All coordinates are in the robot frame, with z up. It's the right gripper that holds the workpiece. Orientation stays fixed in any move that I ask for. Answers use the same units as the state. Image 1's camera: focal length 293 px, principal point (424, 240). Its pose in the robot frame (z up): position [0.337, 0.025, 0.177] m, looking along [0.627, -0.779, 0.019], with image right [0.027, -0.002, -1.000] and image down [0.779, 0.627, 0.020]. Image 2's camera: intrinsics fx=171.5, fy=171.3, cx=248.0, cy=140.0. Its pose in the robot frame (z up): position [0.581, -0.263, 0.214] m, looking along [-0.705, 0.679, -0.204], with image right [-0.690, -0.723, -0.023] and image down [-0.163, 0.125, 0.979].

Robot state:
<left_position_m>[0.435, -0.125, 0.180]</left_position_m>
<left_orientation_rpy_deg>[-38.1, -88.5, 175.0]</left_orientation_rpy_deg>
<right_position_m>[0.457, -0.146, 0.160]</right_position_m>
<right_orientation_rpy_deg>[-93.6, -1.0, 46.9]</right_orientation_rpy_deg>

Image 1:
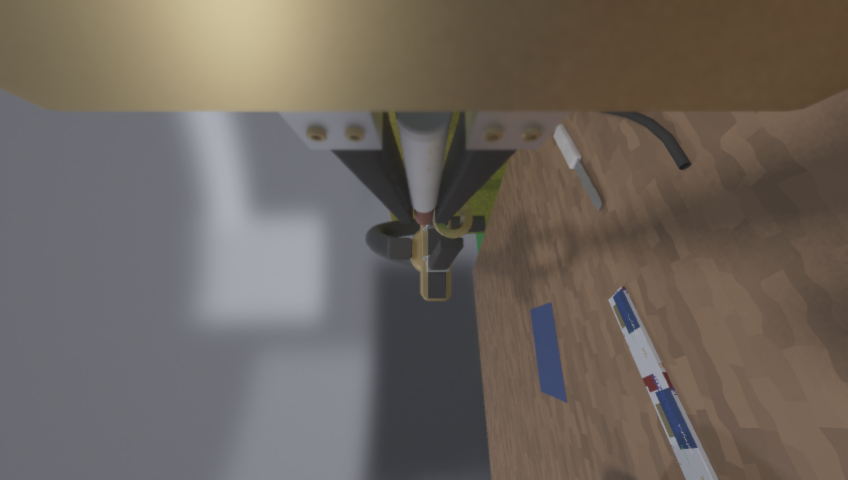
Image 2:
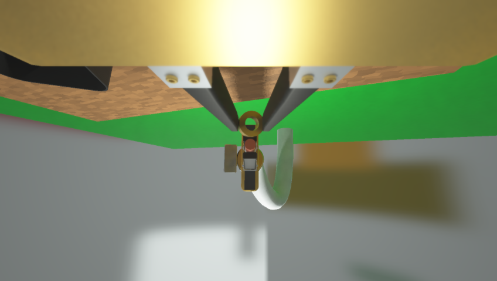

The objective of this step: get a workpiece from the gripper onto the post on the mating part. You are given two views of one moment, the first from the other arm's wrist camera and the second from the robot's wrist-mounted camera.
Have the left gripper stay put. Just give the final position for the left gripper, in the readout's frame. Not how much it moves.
[0.435, -0.125, 0.180]

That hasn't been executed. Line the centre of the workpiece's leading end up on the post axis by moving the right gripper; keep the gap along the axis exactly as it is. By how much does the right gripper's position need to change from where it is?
[-0.001, -0.001, 0.021]
